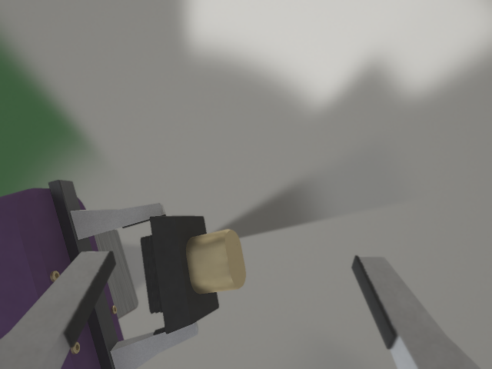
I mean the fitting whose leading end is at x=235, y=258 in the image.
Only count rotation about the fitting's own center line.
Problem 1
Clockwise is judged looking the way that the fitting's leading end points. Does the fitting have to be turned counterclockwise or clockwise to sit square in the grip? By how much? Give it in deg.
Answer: Clockwise, 10°
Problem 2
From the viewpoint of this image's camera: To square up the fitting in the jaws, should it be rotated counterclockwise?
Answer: Yes
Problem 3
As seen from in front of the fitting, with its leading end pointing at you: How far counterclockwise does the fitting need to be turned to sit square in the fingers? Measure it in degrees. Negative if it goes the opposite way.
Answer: 10
